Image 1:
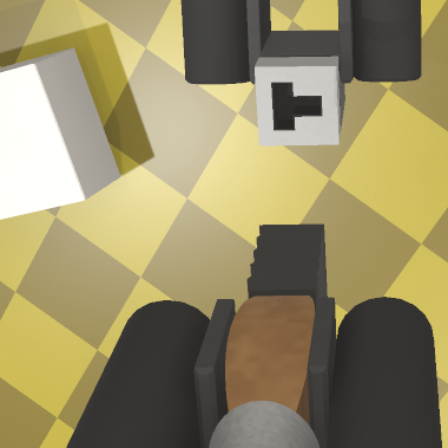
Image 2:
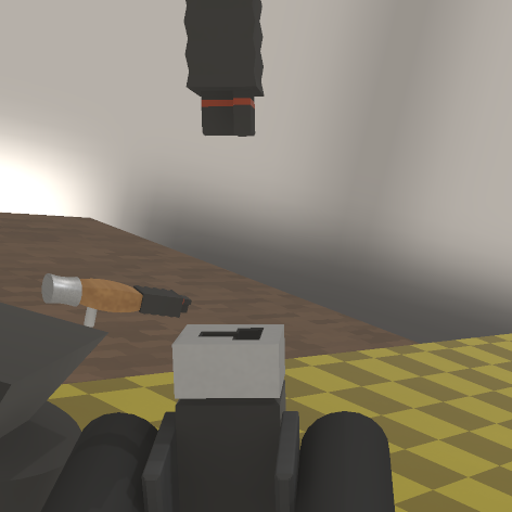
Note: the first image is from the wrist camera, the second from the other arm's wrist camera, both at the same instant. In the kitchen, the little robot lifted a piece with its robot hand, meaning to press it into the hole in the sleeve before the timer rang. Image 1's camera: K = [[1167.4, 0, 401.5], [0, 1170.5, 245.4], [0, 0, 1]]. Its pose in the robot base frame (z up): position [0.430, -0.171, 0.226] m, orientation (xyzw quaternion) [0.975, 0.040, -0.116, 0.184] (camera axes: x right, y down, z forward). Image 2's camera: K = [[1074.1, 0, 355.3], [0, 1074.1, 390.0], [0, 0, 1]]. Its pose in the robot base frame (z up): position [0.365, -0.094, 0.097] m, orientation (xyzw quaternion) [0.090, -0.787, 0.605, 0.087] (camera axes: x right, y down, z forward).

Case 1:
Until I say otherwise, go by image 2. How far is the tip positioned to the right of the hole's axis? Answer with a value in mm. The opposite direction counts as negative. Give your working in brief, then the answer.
Tip at [228, 135], hole at [230, 333]
Gap along the axis ≈ 22.3 mm
Pushed straight in, it lands at [233, 312]
Its miss has a component of 3.8 px to the right
Scale that way ≈ 8.2 px/mm
Offset = 3.8 / 8.2 = 0.5 mm
Final answer: 0.5
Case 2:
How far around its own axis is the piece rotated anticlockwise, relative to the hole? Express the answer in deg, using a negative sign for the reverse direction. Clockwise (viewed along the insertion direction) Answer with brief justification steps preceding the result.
Across its tip, its midline runs from [203, 135] to [253, 135]
Matched to the hole, that would run from [203, 135] to [253, 135]
So it's rolled about 0°
Final answer: 0
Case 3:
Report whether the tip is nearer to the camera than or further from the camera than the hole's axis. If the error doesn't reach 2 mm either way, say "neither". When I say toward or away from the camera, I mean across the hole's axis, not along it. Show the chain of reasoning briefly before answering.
Image 2: tip at [228, 135], hole at [230, 333]
Image 1: tip at [296, 251], hole at [297, 106]
Let g be the gap along the axis, d the offset away from image 2's camera, and s the offset to the right in image 2
s ≈ 0.5 mm
In image 2 it looks 24.6 mm out along the axis: 0.98 g + 0.2 d = 24.6
In image 1 it looks 18.4 mm out along the axis: 0.27 g + 0.88 d + 0.39 s = 18.4
Solving: g = 22.3 mm, d = 13.9 mm
Final answer: further
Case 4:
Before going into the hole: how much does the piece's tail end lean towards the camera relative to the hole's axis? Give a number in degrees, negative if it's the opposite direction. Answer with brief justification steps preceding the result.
If it were straight, the piece would be seen about 89° from end-on
It's seen about 93° from end-on
Its tail end leans 93 - 89 = 4° further from the camera, so its tip points nearer to the camera
Final answer: -4
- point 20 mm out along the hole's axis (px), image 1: [285, 146]
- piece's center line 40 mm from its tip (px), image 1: [270, 424]
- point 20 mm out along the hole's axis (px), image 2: [225, 158]
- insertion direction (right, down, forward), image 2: [0.00, 0.97, 0.25]
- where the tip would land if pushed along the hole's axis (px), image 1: [307, 195]
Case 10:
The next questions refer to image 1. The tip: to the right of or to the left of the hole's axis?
right
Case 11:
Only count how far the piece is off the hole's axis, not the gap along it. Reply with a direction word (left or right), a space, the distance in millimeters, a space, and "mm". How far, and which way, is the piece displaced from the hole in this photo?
right 4.5 mm
